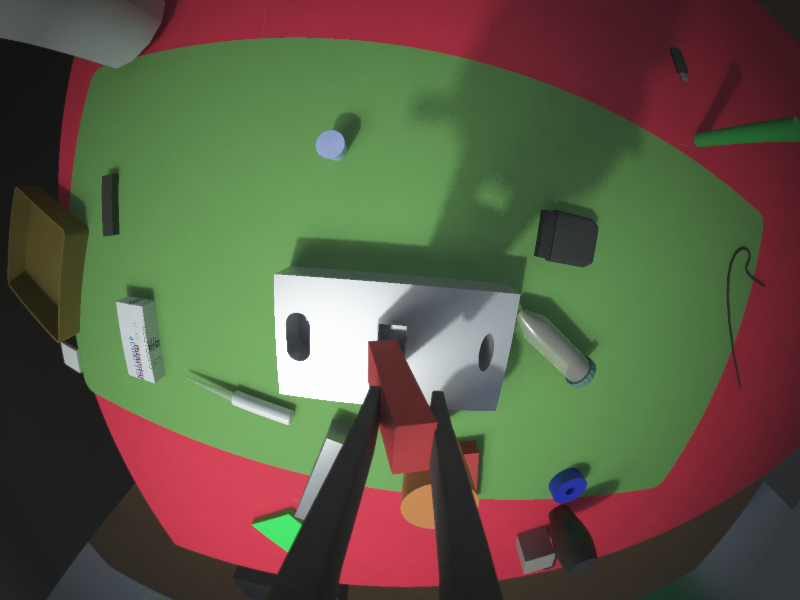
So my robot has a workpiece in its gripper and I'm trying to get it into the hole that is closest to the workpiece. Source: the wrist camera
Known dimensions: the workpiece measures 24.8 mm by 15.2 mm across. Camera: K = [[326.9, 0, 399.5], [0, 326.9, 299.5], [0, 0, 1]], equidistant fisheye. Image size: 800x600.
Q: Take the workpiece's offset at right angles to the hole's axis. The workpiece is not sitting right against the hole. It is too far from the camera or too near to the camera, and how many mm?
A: Too far from the camera, by 5 mm.

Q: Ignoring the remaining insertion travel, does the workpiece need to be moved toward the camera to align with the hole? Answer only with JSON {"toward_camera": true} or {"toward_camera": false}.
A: {"toward_camera": true}

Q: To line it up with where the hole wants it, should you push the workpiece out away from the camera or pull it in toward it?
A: Pull in

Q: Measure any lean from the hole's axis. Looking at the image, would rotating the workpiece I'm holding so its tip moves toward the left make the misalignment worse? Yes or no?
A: Yes

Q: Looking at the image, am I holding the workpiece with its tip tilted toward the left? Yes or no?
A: Yes

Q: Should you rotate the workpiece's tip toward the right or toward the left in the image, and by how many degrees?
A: Toward the right, 13°

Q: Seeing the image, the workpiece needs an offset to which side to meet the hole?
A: The right

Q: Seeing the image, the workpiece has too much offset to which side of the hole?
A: The left

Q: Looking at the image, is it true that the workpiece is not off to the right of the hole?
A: Yes
